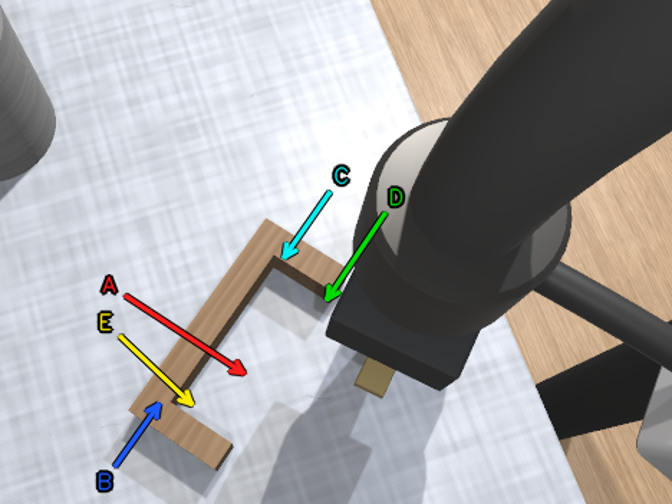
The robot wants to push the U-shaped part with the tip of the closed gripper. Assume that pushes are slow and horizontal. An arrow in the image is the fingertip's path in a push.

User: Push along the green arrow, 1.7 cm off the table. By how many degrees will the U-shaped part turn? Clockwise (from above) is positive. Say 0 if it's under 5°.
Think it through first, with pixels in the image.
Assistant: The push goes from (384, 213) to (327, 298).
In the image, it goes mostly down.
The center of mass is at (228, 333).
The push's line passes right of the center of mass.
Pushing down, right of the center of mass, turns it clockwise.
Answer: 10
